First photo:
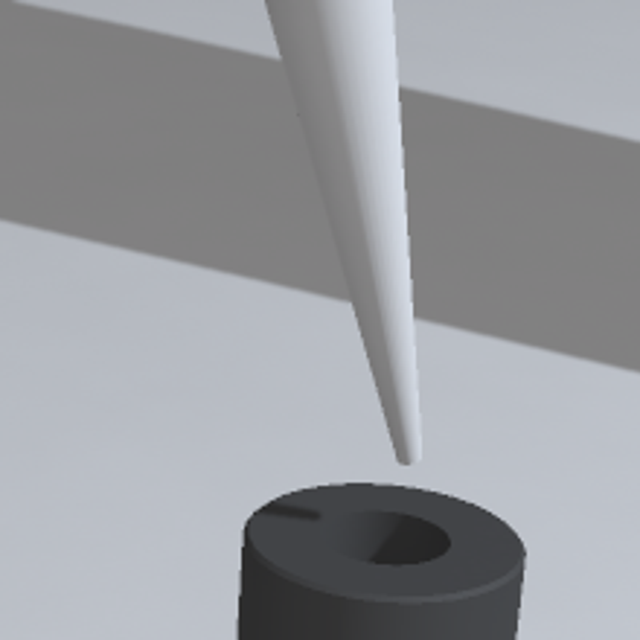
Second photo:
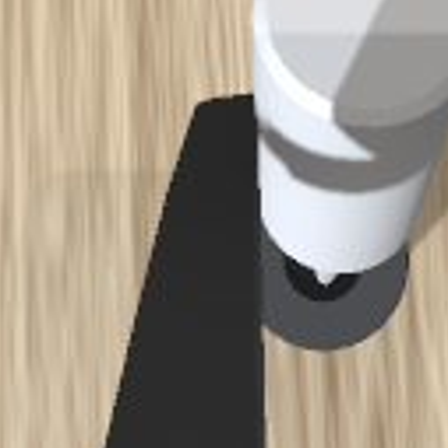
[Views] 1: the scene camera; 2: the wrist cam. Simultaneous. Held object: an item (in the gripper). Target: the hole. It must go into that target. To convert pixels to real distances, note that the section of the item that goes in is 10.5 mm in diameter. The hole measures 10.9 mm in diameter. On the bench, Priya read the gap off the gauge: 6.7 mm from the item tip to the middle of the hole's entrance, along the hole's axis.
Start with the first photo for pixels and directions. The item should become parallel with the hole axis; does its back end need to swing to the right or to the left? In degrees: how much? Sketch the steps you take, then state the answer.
Tip at (409, 458)
30 mm back along its center line: (348, 106)
If it were straight, that would be at (443, 91)
The difference has a component of 93.3 px to the left
At about 13.17 px/mm, that's 93.3 / 13.17 = 7.1 mm
Its back end leans asin(7.1 / 30) = 14° that way, so its tip points to the right
Answer: 14° right
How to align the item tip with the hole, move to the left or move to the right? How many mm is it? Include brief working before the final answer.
Tip at (409, 458), hole at (385, 537)
Gap along the axis ≈ 6.7 mm
Pushed straight in, it lands at (402, 534)
Its miss has a component of 17.3 px to the right
Scale that way ≈ 12.07 px/mm
Offset = 17.3 / 12.07 = 1.4 mm
Answer: 1.4 mm left
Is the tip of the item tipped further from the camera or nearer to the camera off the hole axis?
further
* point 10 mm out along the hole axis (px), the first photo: (395, 423)
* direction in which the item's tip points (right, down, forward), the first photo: [0.16, 0.80, 0.58]
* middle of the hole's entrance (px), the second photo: (323, 259)
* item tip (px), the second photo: (325, 276)
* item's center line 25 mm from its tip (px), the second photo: (332, 232)
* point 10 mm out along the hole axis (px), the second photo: (324, 264)
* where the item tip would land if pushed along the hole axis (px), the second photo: (324, 273)
